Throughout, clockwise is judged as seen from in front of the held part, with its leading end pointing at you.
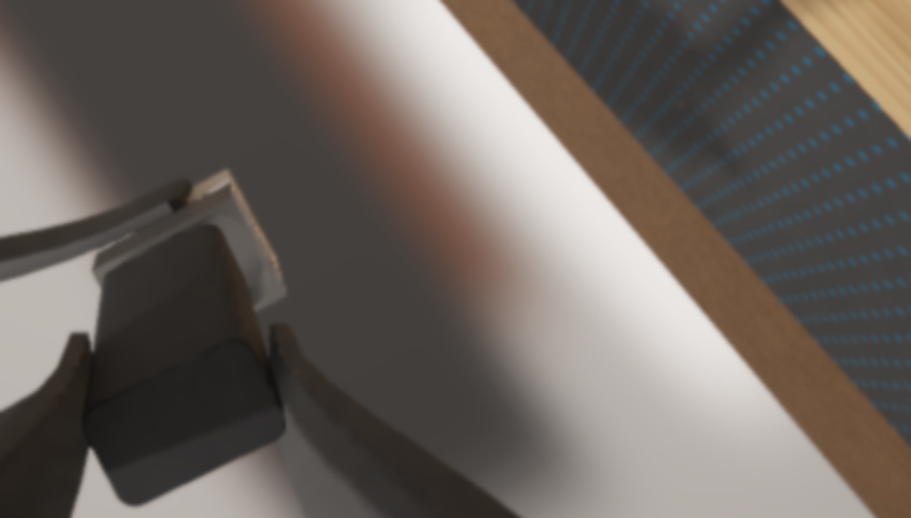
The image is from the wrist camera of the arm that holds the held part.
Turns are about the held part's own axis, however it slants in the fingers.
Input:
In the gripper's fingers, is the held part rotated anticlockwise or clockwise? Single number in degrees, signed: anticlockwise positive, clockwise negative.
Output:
-24

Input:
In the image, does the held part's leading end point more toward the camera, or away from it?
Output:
Away
